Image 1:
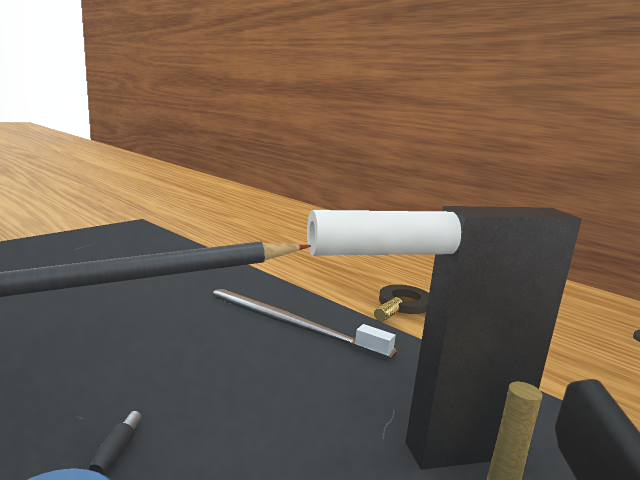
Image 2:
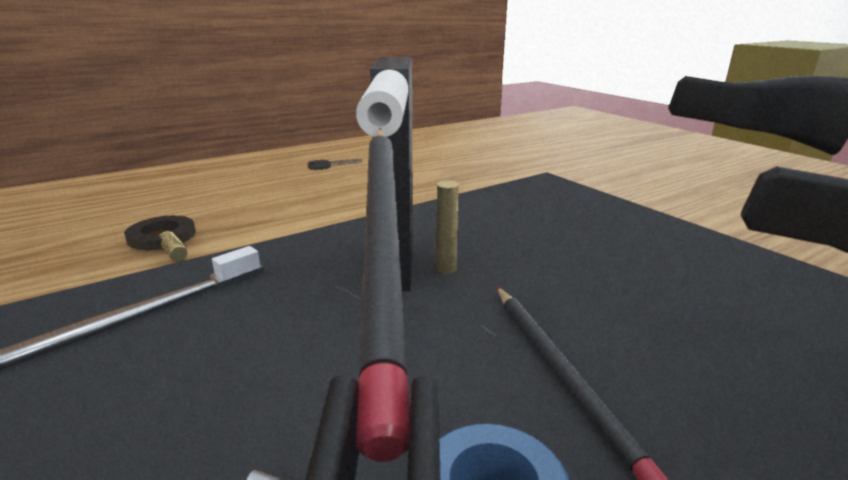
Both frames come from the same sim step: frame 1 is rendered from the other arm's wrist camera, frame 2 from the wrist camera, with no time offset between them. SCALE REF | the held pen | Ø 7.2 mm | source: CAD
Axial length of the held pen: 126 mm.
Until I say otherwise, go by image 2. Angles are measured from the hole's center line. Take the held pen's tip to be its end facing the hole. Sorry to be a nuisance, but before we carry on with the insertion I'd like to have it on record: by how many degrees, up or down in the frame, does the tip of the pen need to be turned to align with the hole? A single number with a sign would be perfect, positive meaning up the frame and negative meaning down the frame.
-5°

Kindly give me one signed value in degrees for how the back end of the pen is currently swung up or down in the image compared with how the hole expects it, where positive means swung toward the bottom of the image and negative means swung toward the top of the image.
+5°

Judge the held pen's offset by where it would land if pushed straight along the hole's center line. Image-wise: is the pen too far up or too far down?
Too far down

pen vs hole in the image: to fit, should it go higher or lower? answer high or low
high
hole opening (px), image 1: (312, 232)
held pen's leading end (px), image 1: (310, 245)
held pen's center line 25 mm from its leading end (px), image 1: (238, 254)
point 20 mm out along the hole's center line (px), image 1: (253, 232)
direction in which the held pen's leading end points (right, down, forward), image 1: [0.95, -0.12, 0.28]
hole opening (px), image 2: (379, 114)
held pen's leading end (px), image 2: (380, 128)
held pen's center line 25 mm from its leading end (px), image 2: (380, 156)
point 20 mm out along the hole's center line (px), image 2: (373, 128)
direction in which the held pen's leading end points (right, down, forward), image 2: [-0.08, -0.51, 0.86]
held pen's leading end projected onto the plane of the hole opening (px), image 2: (380, 128)
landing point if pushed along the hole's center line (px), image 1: (311, 245)

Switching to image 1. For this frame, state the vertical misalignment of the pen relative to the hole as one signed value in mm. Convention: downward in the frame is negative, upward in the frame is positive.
-5 mm

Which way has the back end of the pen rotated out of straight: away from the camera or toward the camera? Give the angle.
Toward the camera, 3°
